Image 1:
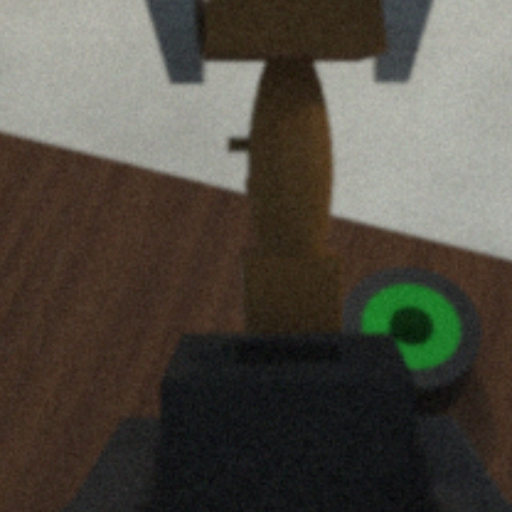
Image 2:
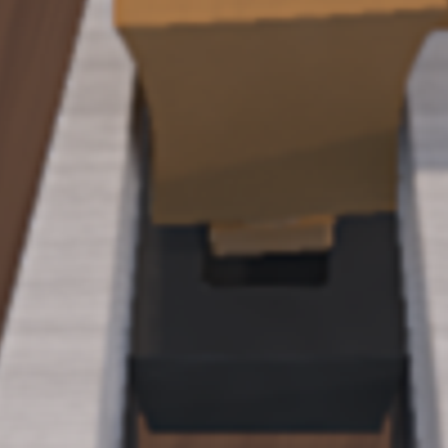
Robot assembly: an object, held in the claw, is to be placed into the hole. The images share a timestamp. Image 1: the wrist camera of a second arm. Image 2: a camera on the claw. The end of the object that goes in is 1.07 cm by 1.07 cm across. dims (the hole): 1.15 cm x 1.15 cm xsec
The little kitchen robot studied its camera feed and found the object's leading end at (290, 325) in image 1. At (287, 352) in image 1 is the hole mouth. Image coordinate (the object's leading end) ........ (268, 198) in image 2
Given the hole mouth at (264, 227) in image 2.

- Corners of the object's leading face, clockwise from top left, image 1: (243, 318), (330, 317), (340, 332), (246, 334)
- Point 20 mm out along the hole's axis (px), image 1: (286, 171)
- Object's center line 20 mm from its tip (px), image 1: (289, 146)
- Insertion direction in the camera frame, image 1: [0.01, 1.00, 0.08]
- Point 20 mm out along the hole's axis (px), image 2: (264, 159)
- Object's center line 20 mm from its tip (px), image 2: (268, 126)
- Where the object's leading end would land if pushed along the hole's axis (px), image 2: (268, 206)
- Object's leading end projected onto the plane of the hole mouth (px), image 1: (290, 349)
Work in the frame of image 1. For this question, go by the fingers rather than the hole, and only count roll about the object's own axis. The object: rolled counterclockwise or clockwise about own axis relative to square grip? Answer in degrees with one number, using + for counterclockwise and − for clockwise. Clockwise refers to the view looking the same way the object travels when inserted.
4
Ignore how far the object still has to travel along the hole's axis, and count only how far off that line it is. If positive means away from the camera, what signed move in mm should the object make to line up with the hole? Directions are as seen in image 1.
-2 mm
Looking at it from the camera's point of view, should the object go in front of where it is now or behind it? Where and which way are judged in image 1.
front
